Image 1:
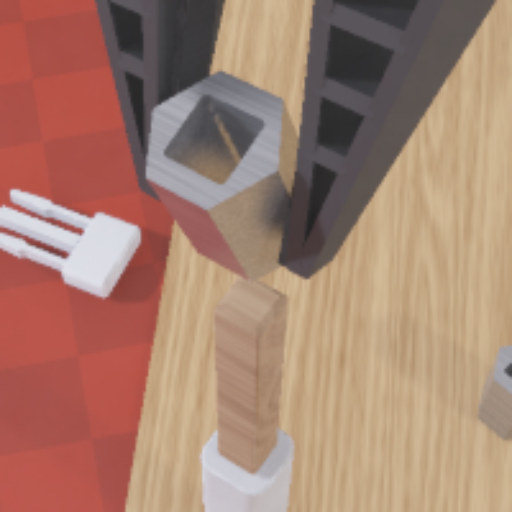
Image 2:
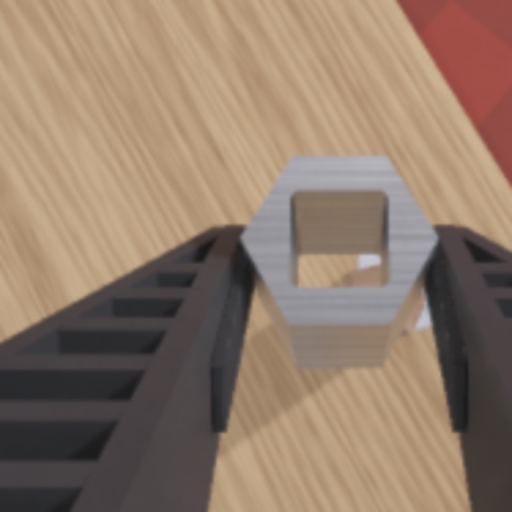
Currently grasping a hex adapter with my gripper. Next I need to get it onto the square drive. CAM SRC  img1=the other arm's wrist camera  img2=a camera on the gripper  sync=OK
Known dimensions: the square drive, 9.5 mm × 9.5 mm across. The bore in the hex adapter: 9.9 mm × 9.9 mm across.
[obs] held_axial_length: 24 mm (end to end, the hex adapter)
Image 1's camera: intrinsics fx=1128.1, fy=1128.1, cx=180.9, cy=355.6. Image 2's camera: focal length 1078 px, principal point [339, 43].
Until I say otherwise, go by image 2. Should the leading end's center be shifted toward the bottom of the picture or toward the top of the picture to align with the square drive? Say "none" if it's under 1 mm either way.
Down

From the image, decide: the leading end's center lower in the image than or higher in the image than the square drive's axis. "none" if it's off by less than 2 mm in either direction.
Higher

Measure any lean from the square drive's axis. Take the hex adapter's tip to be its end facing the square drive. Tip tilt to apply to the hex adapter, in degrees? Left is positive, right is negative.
-6°

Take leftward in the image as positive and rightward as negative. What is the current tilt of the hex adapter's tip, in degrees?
6°

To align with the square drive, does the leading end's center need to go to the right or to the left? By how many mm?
2.6 mm right

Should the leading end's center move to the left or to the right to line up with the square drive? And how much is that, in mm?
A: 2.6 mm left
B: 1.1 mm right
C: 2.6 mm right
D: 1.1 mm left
C

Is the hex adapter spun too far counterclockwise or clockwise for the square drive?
Clockwise

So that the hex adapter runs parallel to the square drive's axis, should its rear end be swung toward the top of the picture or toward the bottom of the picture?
Down
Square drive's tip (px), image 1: [251, 300]
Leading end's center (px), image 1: [257, 220]
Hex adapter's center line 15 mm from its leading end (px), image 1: [231, 171]
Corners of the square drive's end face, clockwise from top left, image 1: [244, 273], [283, 294], [258, 328], [218, 306]
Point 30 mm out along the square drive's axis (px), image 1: [254, 191]
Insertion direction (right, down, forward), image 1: [0.04, 0.48, 0.88]
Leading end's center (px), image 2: [339, 294]
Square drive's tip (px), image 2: [378, 304]
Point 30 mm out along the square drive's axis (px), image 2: [360, 318]
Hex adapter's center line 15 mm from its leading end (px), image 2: [339, 261]
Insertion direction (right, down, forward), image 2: [0.11, 0.18, 0.98]
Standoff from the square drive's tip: 28.1 mm
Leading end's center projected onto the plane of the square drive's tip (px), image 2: [359, 285]
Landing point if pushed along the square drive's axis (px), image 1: [254, 319]

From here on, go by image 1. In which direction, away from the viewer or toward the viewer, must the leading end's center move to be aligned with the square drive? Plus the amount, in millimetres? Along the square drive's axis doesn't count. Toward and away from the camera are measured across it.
3.7 mm away

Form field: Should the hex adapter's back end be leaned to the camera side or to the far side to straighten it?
The back end should be leaned 10° to the far side.
